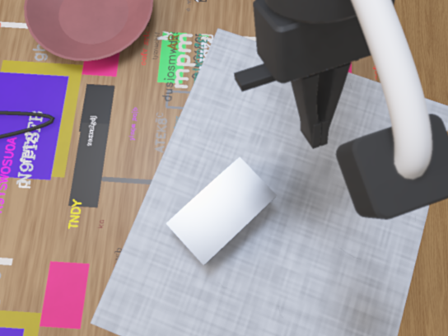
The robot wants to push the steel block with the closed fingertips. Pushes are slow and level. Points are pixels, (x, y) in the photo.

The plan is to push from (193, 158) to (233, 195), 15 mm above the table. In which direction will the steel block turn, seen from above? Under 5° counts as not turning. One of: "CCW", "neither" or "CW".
CW
